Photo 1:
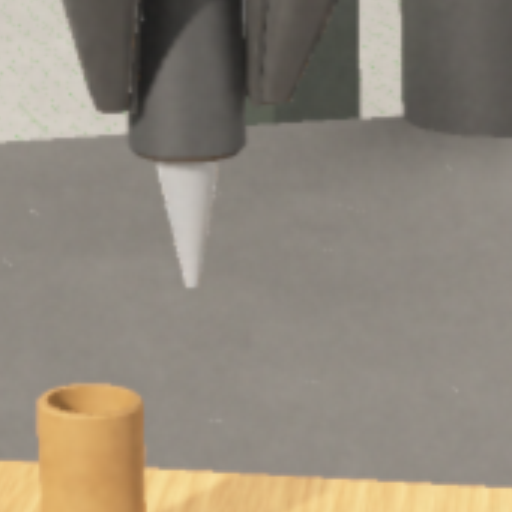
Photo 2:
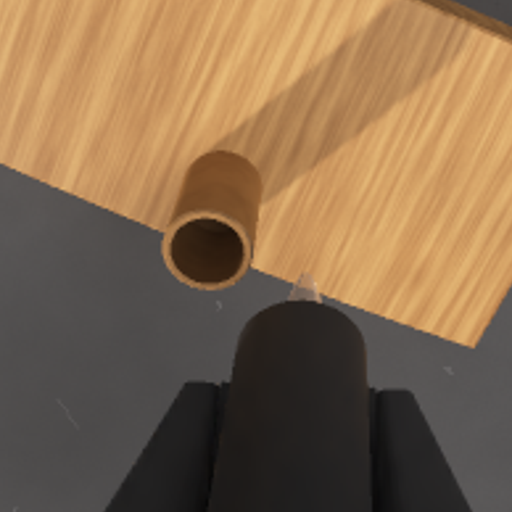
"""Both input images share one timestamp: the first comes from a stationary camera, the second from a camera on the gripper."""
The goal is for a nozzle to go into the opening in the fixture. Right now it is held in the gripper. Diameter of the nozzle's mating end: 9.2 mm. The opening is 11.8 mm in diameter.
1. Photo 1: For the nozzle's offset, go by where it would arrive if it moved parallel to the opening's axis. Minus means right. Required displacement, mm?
14 mm
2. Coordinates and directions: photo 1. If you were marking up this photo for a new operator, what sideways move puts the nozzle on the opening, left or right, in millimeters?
Left, 14 mm
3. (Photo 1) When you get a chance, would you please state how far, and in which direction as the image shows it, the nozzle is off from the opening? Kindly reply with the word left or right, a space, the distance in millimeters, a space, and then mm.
right 14 mm
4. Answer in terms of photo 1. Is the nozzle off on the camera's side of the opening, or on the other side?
the other side
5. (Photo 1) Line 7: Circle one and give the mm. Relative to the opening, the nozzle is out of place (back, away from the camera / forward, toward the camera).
Back, away from the camera, 7 mm
